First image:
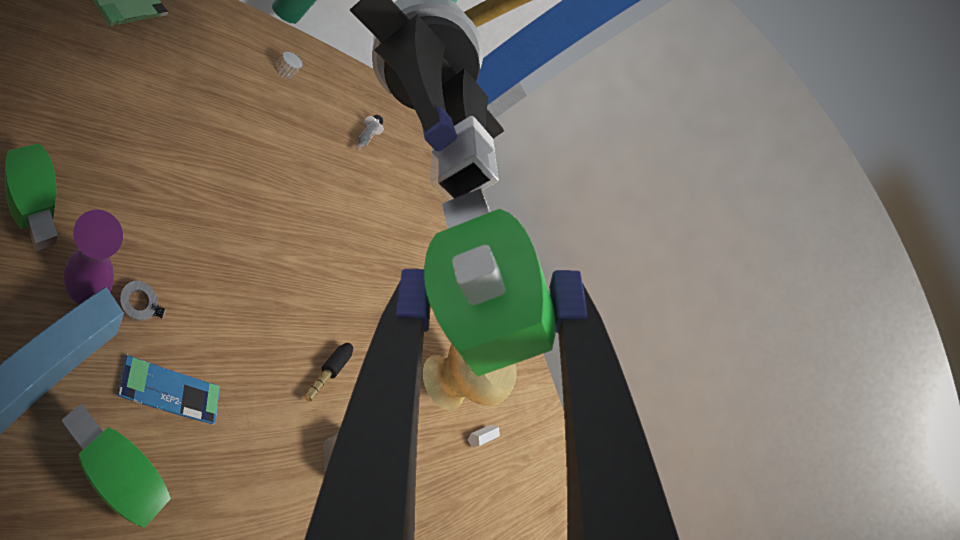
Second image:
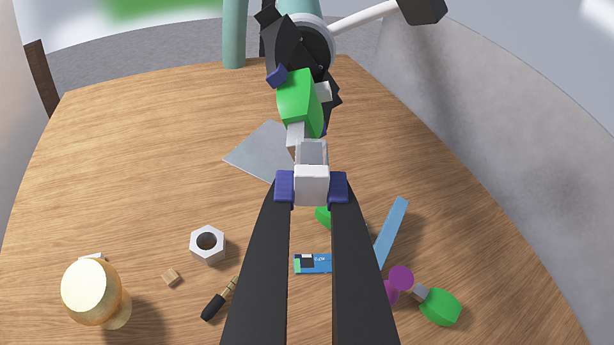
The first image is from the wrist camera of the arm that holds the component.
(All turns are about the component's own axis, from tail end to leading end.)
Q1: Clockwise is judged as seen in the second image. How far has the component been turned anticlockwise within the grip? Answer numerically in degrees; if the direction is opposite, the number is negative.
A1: -18.9
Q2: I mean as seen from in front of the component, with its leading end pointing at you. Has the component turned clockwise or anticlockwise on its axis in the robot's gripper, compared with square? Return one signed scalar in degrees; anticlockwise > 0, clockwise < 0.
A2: -18.9
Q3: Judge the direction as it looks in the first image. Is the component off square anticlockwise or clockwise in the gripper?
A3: Anticlockwise
